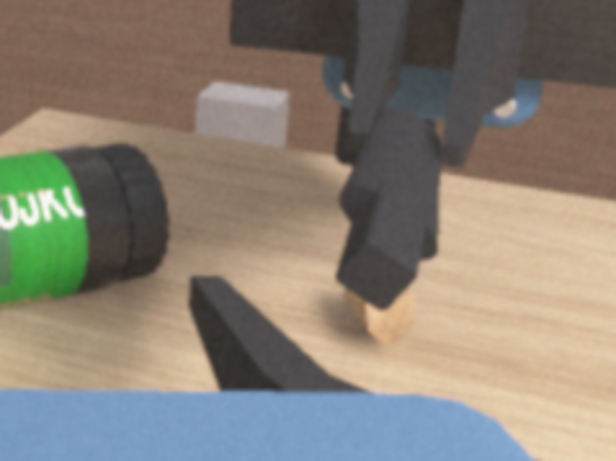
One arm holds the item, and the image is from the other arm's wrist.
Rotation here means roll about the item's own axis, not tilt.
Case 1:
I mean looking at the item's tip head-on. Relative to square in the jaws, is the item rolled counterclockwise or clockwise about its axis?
clockwise

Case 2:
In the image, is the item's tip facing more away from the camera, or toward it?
toward

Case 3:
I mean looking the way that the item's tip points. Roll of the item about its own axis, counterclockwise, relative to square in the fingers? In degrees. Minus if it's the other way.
+29.7

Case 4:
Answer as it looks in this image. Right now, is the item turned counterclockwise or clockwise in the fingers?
clockwise
